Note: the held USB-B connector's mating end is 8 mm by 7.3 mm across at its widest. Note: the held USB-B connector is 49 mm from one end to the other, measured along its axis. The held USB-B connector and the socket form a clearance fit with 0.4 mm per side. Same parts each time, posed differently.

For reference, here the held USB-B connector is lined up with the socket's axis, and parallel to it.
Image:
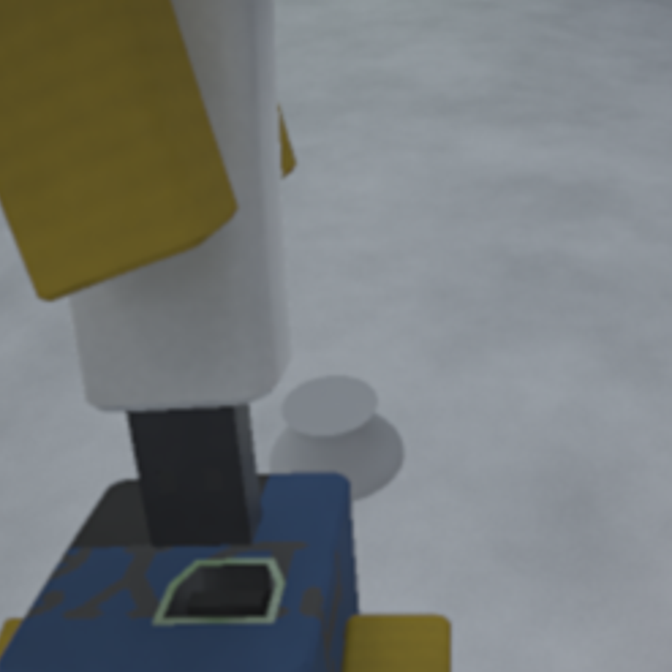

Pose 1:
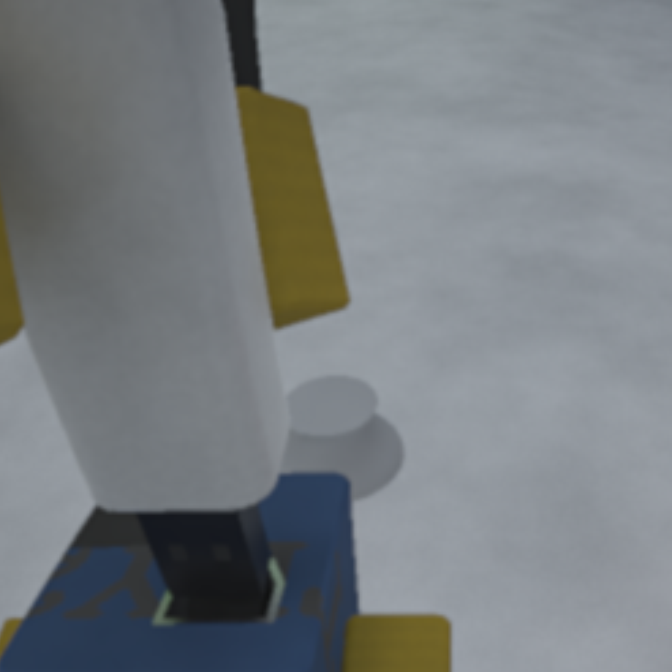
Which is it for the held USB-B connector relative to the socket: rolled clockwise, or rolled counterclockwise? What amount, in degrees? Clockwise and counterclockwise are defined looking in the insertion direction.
2° clockwise
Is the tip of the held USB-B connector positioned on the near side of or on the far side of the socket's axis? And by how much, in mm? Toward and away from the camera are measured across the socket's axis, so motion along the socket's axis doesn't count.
2.1 mm to the far side
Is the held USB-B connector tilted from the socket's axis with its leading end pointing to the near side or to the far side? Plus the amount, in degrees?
17° to the far side
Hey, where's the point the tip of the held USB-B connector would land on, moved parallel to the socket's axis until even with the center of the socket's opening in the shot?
[227, 576]
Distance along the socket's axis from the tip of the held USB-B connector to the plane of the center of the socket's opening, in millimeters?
1.2 mm

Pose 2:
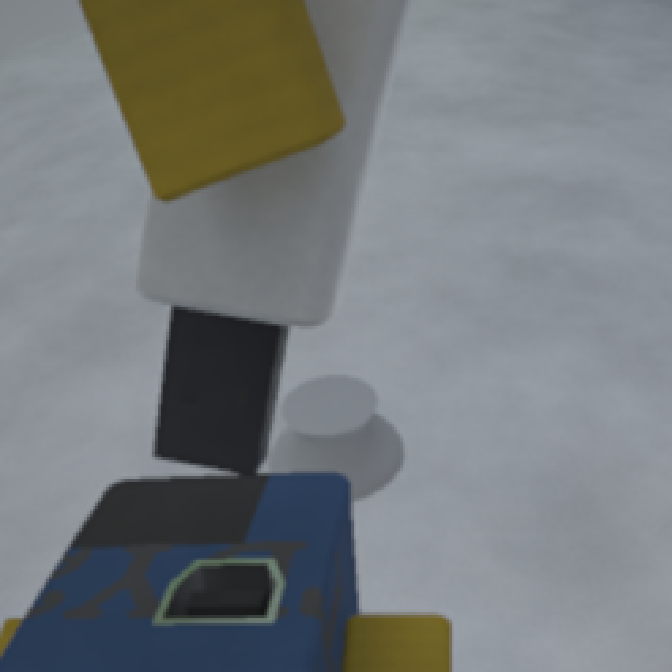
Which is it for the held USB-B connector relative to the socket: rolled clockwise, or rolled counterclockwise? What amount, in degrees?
1° clockwise
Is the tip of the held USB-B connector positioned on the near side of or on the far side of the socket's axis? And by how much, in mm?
1.4 mm to the far side
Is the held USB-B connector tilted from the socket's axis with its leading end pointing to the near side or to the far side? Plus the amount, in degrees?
2° to the near side
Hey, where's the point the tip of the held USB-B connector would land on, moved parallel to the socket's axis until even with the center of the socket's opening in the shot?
[234, 579]
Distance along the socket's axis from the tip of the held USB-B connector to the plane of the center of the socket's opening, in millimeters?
11.8 mm

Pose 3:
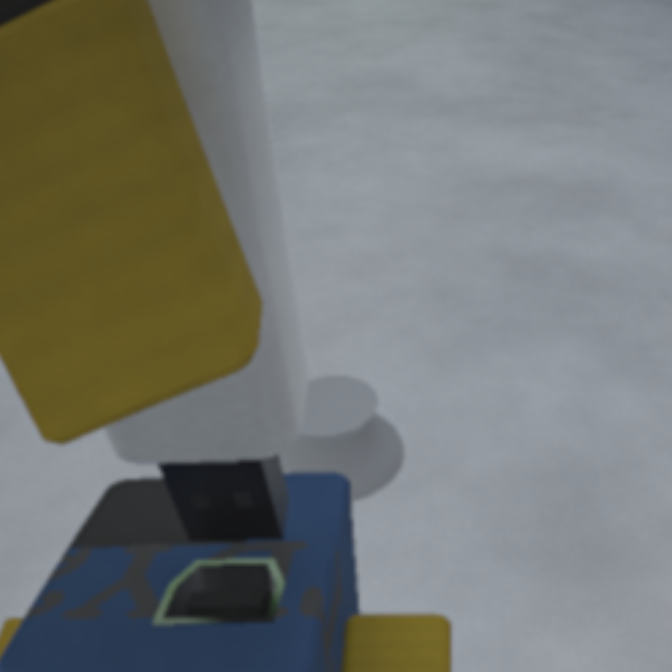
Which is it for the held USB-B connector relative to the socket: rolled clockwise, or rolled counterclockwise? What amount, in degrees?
0°
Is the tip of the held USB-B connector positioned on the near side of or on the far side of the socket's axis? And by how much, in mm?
4.7 mm to the far side
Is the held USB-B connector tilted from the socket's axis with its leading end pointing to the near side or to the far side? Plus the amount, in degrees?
23° to the far side
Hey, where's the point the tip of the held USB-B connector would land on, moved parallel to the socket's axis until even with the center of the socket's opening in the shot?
[249, 556]
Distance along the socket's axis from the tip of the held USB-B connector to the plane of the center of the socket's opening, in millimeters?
4.9 mm

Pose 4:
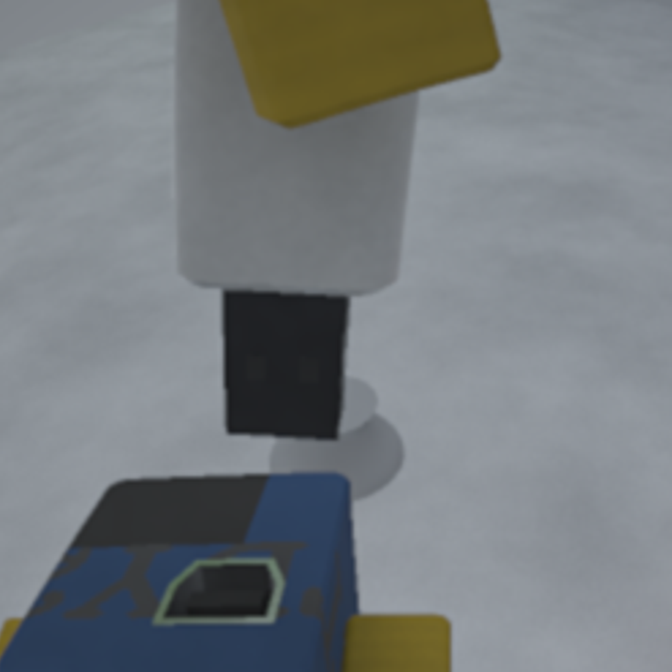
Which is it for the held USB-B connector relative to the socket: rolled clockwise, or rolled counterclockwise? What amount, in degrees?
2° counterclockwise
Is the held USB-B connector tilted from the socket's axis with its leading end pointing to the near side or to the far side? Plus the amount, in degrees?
10° to the far side
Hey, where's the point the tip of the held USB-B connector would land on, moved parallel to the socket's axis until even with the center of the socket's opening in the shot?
[306, 587]
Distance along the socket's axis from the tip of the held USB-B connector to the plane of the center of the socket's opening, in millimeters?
15.4 mm

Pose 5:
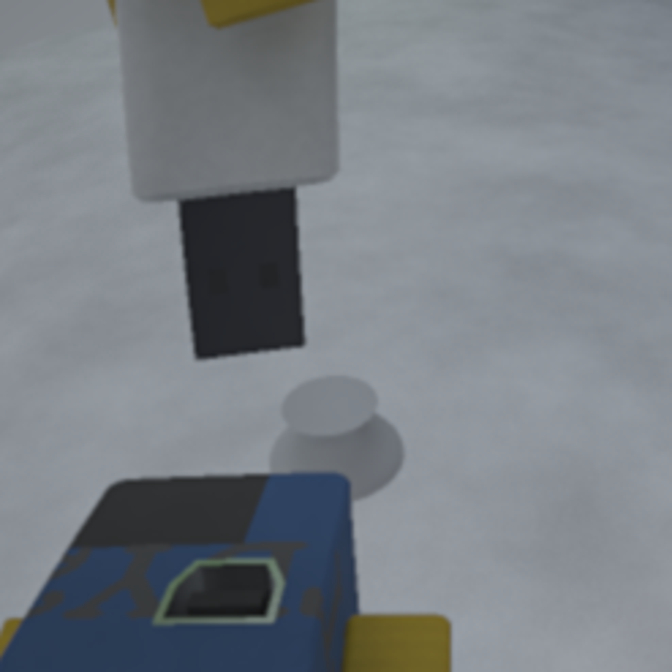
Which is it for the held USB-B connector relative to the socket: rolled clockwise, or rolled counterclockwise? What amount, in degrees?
15° counterclockwise
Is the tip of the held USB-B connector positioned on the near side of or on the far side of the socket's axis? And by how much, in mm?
2.6 mm to the far side
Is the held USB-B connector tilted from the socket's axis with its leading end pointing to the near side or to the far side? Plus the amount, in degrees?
0°
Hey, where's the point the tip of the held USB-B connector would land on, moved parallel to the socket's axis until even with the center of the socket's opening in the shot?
[274, 565]
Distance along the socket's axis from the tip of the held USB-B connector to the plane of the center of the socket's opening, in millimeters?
20.0 mm

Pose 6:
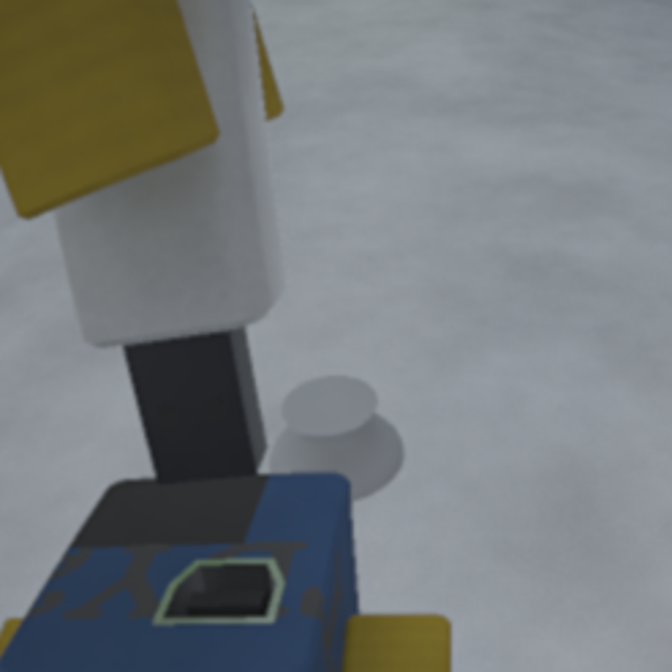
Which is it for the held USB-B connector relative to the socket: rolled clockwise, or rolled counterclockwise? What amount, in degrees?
0°
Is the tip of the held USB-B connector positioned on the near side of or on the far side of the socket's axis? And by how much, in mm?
2.0 mm to the far side
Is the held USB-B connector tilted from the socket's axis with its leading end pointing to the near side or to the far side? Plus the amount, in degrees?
0°
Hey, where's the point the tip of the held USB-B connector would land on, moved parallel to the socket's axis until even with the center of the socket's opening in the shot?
[235, 575]
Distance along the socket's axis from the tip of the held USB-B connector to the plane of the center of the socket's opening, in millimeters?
10.8 mm

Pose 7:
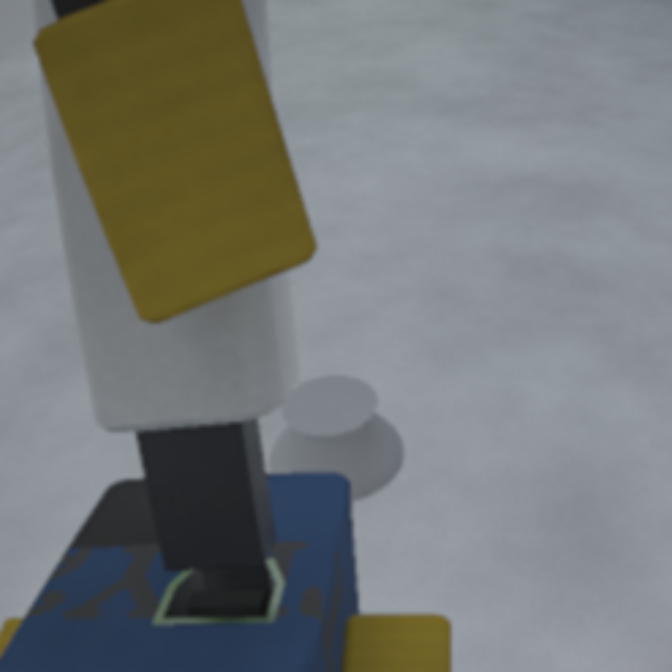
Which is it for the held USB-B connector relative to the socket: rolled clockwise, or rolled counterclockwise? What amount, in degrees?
1° clockwise
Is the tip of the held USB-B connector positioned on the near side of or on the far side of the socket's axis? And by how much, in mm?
1.3 mm to the near side
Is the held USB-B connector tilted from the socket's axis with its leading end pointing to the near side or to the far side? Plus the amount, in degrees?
5° to the near side
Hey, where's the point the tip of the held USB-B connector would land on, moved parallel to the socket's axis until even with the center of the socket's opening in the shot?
[234, 597]
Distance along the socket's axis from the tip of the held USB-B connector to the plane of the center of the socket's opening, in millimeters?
4.6 mm
